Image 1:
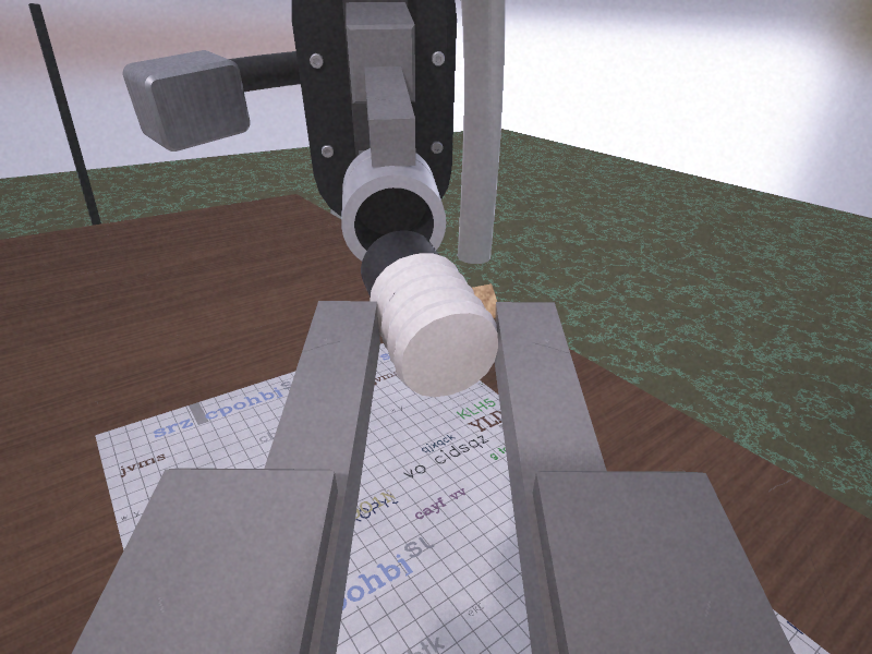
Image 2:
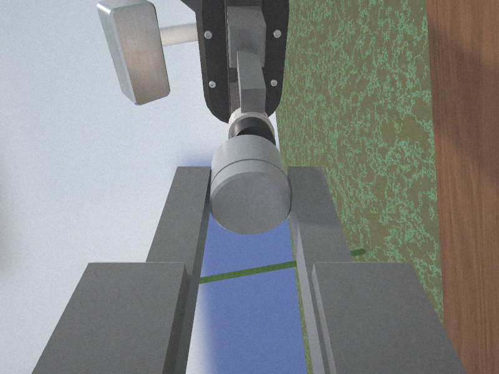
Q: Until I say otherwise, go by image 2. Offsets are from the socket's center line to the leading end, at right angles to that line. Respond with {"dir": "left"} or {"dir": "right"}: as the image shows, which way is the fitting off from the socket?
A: {"dir": "right"}
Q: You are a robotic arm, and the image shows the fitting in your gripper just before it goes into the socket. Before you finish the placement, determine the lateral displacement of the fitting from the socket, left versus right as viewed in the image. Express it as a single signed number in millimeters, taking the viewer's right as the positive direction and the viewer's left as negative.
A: +3.6 mm
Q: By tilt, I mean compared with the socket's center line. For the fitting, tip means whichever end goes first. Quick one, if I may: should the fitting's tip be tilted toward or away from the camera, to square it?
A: Away
